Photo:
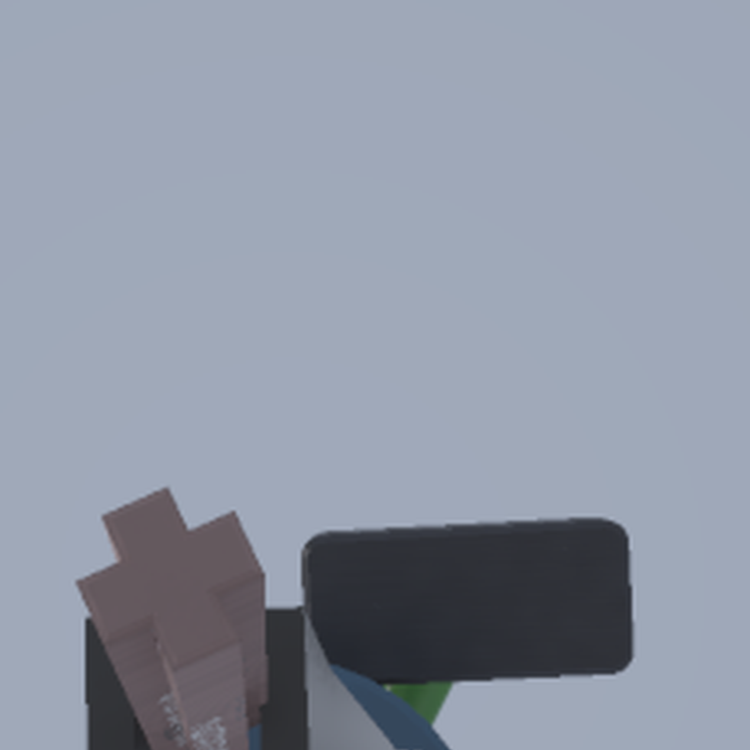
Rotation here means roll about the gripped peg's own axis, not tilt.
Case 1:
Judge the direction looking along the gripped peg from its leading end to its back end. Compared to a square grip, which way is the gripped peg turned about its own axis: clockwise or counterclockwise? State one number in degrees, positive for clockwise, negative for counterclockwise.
-22

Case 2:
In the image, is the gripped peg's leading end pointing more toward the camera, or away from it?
toward
